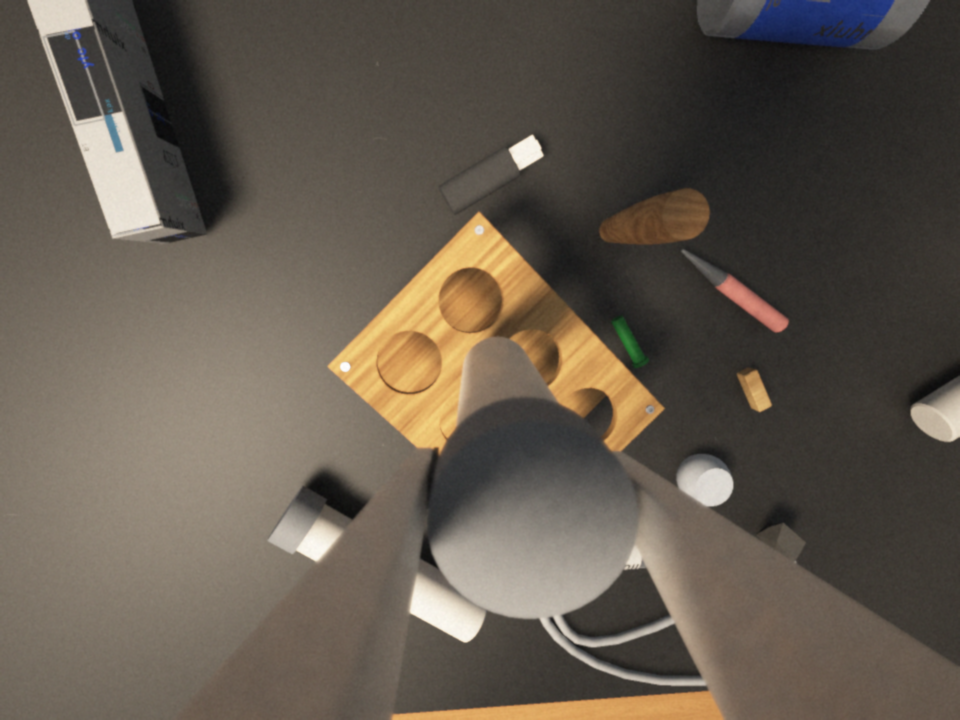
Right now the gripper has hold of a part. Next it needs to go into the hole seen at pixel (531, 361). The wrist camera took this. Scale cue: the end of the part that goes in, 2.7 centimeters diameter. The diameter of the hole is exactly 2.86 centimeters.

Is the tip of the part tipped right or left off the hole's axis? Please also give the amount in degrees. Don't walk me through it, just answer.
right, 6°

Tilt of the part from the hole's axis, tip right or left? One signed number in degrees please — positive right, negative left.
6

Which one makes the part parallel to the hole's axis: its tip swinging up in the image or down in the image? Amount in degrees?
0°

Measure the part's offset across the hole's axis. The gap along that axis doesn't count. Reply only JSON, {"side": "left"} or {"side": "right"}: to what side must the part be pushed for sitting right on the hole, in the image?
{"side": "right"}

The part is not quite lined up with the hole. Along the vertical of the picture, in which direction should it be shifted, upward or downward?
Downward

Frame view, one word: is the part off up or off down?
up

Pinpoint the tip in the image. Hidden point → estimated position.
(496, 369)

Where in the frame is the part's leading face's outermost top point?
(496, 339)

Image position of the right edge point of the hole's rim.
(562, 360)

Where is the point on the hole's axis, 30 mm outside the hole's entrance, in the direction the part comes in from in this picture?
(547, 374)

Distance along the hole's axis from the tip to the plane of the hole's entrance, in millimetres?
23.7 mm

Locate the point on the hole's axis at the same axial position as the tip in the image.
(543, 371)

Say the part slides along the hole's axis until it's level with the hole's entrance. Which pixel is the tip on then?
(488, 359)
